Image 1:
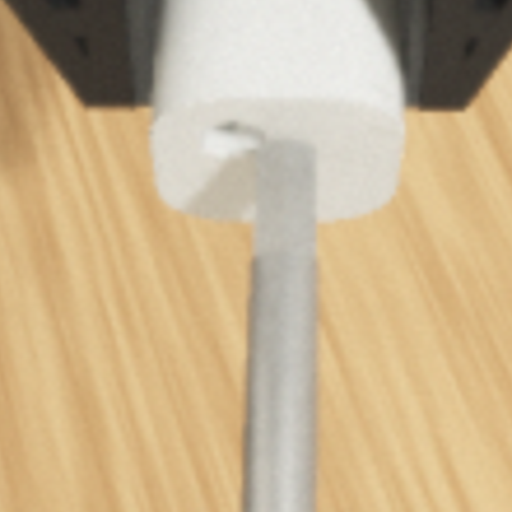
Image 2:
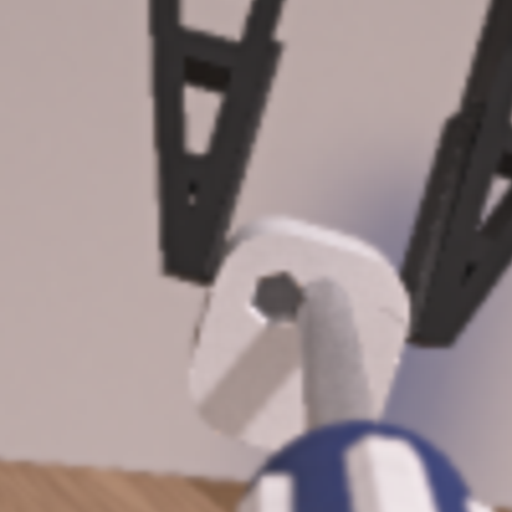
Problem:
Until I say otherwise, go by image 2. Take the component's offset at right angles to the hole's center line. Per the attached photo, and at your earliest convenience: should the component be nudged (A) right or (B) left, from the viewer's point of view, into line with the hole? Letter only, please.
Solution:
B

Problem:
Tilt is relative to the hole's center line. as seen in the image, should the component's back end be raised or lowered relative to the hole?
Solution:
it should be raised.

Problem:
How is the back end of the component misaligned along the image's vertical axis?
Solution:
Tilted down

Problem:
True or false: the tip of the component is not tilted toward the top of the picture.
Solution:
False

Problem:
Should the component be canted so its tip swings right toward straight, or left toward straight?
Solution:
Left
